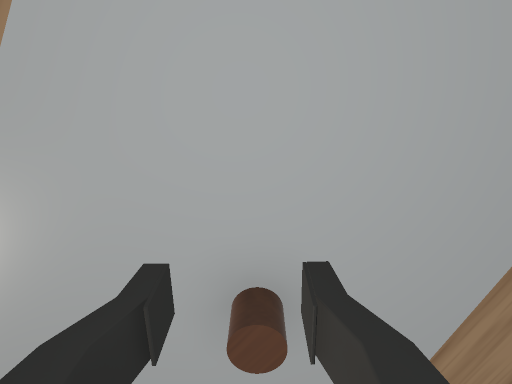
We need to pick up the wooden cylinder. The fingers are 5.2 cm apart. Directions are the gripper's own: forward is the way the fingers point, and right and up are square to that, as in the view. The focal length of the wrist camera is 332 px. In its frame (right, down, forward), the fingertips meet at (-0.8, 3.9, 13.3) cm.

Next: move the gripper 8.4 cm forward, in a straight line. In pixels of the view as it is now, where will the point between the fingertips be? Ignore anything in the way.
(244, 211)

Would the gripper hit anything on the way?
Yes.
